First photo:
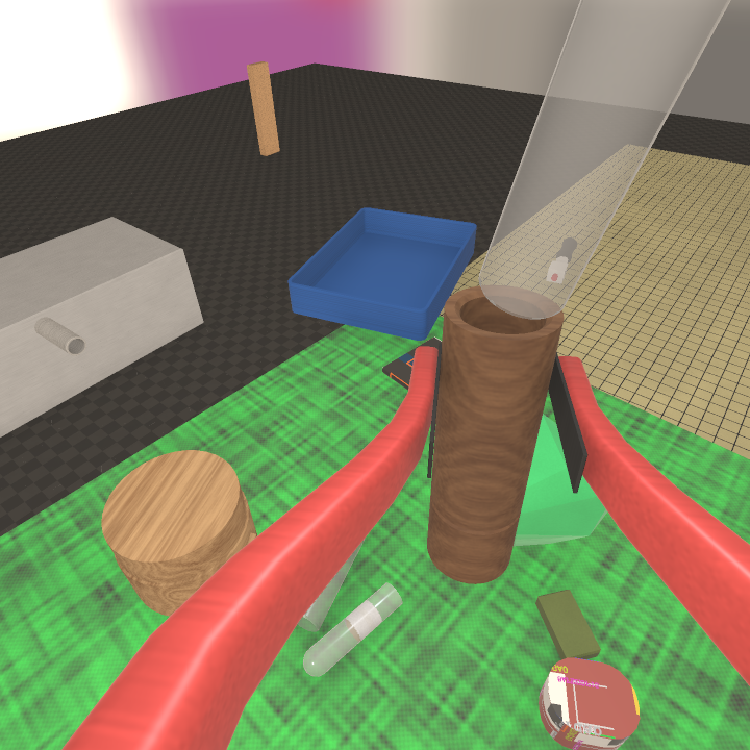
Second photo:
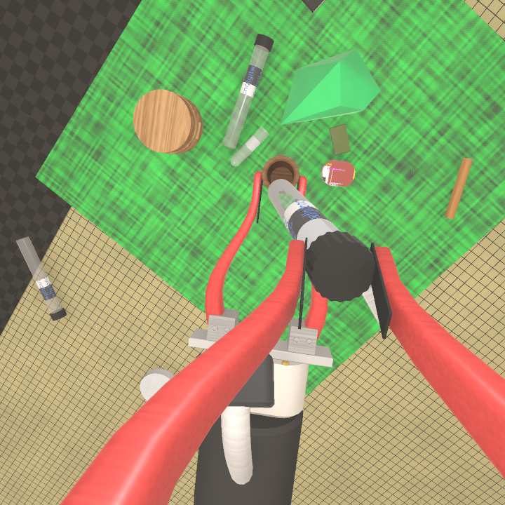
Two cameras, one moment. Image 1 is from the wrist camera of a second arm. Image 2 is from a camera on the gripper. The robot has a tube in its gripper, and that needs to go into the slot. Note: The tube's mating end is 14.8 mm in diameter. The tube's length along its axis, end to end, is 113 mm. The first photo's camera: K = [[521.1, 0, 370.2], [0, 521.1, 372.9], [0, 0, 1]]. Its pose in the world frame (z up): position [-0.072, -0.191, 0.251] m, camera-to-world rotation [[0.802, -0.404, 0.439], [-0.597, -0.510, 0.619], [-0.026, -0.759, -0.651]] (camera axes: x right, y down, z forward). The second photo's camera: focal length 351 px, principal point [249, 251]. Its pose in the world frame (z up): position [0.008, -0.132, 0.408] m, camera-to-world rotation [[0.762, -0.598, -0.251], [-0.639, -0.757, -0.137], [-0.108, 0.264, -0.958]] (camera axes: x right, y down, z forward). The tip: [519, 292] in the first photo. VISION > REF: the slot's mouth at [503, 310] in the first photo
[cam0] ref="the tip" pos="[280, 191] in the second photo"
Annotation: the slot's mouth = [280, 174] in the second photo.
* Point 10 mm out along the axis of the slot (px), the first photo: [510, 260]
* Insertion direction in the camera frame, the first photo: [0.01, 0.82, 0.57]
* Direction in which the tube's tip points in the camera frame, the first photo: [-0.15, 0.68, 0.72]
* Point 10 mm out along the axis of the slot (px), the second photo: [280, 173]
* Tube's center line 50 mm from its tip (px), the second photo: [297, 213]
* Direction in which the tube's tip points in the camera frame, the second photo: [-0.07, -0.36, 0.93]
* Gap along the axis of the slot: 8.4 mm
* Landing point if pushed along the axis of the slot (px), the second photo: [280, 191]
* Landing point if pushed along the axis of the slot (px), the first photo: [512, 336]
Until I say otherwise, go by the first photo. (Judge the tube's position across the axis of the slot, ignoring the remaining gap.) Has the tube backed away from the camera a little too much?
No
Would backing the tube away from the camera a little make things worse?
No
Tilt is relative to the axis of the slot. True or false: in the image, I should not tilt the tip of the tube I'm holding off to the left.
True
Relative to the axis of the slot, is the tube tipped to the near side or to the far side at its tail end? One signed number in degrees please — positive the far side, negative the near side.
-9
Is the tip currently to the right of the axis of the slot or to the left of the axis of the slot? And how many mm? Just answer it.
Right, 2.4 mm
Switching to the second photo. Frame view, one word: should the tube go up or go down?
up
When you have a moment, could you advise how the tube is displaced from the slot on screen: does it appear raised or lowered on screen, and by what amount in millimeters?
Lowered, 9.9 mm
